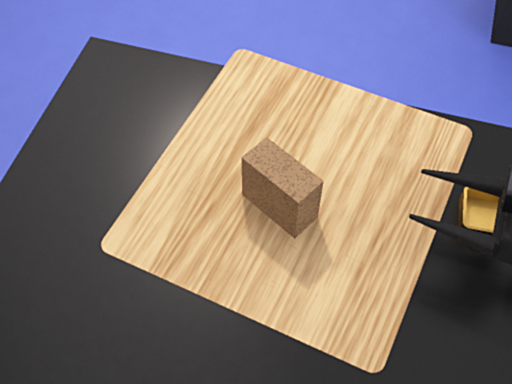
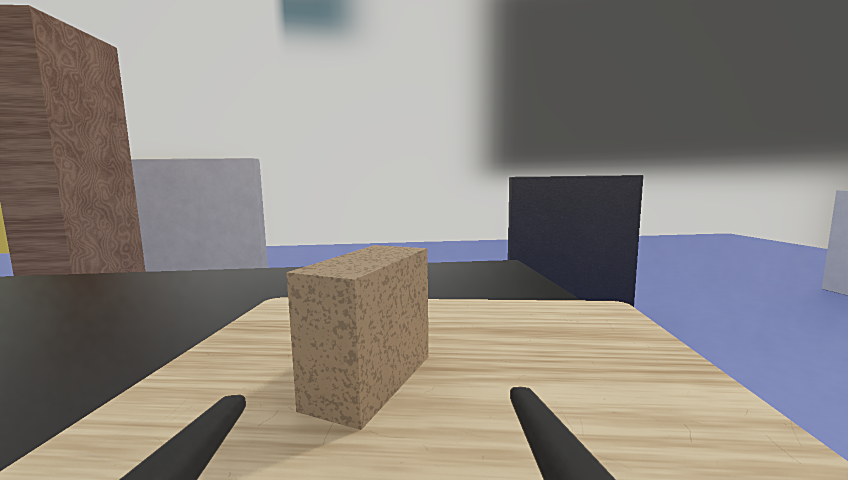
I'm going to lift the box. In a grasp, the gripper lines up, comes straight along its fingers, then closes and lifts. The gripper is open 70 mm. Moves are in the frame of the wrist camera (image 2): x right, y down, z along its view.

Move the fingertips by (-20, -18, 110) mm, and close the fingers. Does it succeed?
No.

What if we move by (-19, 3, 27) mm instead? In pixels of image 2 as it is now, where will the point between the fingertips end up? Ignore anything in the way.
(331, 374)

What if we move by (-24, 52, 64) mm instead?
(339, 459)

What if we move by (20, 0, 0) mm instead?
(452, 398)

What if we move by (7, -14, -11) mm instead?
(403, 357)
